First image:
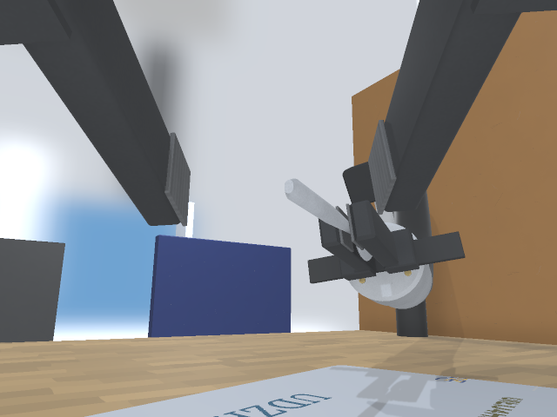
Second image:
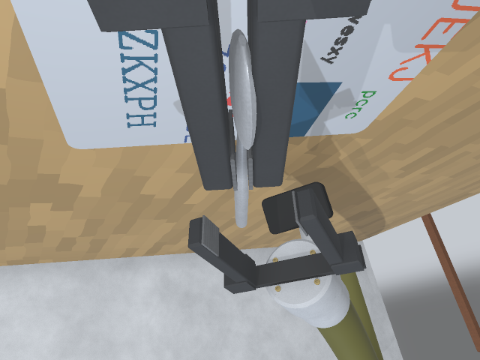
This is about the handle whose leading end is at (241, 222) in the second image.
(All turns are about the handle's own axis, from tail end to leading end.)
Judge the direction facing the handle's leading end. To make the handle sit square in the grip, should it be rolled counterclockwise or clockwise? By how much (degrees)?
Counterclockwise, 8.4°
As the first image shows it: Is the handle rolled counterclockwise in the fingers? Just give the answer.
No
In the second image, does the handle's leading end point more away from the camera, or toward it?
Away
